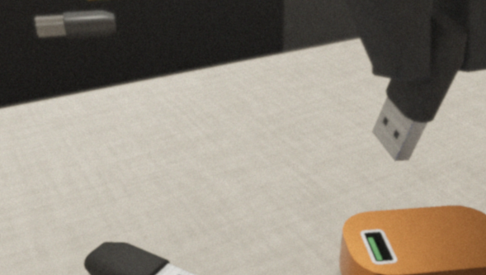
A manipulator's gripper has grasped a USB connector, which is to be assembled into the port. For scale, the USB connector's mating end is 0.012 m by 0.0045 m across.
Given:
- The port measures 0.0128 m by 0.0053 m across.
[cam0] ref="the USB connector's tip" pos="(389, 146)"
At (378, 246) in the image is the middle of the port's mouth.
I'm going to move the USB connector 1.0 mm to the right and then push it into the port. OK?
No. Tilt the USB connector's upper end 14° to the left and 2° away from the viewer, pivoting on its tip. Twist it 14° clockwise, as seen from its upper end. Then make that move, and slide it straight in.
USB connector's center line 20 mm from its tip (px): (422, 76)
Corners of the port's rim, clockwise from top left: (363, 232), (380, 231), (394, 260), (375, 262)
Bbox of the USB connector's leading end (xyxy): [371, 131, 409, 161]
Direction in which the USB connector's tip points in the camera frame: [-0.26, 0.75, 0.61]
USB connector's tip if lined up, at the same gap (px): (393, 146)
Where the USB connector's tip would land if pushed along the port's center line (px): (374, 245)
